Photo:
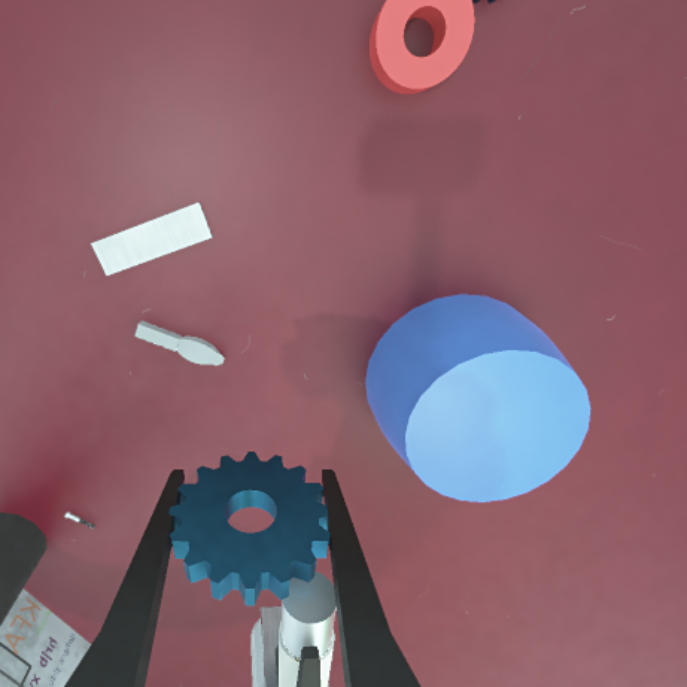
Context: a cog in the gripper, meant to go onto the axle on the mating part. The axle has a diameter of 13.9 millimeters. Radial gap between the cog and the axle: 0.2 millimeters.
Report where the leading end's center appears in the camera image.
x=251, y=527

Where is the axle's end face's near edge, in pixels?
x=310, y=623

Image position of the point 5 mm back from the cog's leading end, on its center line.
x=250, y=516

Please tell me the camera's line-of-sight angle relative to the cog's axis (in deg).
35.5°

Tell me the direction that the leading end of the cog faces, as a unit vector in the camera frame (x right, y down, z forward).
[0.00, 0.80, 0.60]

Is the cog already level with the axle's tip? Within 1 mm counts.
Yes

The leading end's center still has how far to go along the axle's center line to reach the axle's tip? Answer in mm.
0.8 mm

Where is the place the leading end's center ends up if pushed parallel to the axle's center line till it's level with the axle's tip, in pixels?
x=251, y=529

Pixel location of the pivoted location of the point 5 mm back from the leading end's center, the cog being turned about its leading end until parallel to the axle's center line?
x=250, y=516

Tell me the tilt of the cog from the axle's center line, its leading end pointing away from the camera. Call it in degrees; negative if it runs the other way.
0.8

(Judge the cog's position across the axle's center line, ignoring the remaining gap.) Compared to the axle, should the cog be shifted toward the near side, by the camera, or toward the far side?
Toward the near side, 19.4 mm.

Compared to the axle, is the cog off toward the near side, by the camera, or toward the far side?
Toward the far side, 19.4 mm.
